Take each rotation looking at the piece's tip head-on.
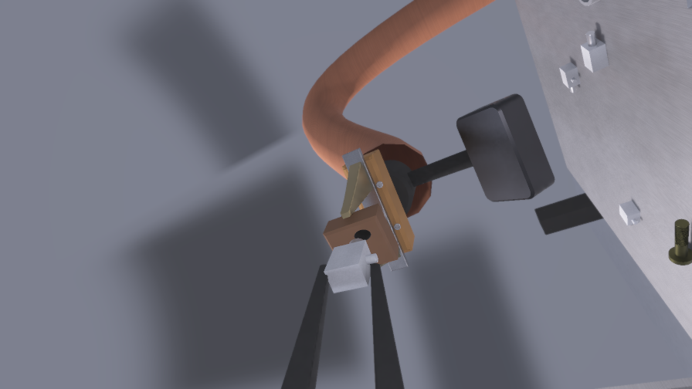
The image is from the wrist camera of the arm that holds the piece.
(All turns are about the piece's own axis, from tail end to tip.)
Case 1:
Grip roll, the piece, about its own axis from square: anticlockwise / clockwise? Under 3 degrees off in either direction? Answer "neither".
Clockwise
